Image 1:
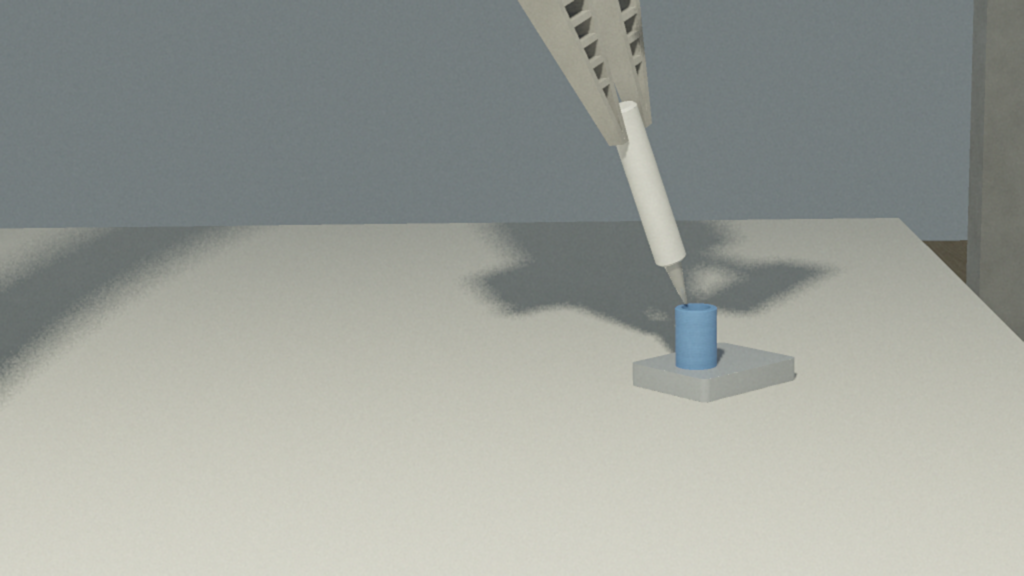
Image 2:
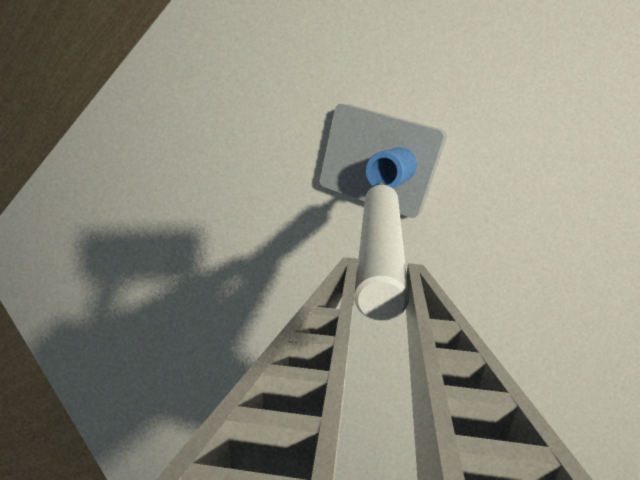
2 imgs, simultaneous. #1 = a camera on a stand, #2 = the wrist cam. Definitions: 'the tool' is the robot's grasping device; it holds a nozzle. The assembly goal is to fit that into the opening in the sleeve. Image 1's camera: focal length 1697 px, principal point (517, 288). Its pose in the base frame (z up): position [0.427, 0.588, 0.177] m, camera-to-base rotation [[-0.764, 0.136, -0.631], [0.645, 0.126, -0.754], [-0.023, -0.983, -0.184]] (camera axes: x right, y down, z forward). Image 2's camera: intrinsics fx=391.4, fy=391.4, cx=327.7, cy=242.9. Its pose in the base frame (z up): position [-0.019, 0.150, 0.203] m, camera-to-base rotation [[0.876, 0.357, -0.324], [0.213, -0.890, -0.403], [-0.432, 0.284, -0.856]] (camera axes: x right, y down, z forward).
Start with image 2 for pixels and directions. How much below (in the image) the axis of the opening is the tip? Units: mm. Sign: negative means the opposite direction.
4
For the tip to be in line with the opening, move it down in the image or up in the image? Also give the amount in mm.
4 mm up
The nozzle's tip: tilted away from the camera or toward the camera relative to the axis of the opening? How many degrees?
12.9° away
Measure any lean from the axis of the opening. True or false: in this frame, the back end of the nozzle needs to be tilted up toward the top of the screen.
True
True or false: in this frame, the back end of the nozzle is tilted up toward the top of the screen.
False
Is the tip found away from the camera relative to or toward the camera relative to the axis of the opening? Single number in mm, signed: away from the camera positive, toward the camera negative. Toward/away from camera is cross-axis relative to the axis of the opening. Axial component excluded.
3
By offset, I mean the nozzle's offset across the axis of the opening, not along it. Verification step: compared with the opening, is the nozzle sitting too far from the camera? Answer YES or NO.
YES
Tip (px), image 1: (685, 302)
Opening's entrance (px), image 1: (696, 307)
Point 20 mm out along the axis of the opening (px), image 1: (695, 258)
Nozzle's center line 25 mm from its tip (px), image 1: (667, 248)
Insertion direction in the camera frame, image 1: [0.02, 0.98, 0.18]
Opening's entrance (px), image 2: (383, 171)
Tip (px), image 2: (381, 183)
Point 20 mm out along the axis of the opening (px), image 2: (367, 178)
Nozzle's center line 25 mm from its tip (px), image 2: (381, 204)
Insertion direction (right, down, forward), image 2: [0.43, -0.28, 0.86]
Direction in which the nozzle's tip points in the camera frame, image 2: [0.12, -0.45, 0.89]
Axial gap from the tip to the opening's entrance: 1 mm
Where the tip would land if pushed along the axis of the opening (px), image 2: (382, 183)
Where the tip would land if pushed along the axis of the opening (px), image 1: (685, 305)
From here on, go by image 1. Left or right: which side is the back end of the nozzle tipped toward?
Left
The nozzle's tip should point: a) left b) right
a
